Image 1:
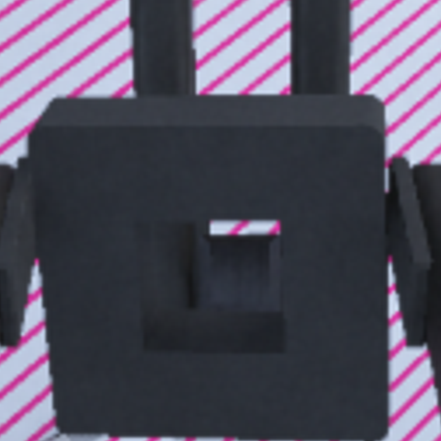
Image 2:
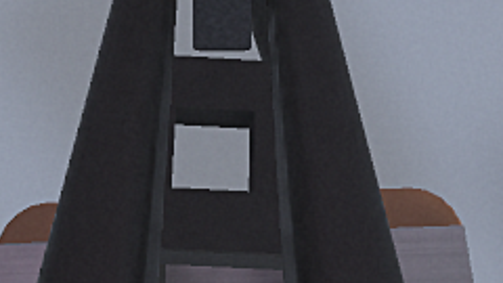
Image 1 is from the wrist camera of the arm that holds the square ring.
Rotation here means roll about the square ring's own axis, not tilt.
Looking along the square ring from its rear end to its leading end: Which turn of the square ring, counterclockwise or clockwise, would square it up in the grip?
clockwise

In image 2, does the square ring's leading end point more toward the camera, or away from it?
toward
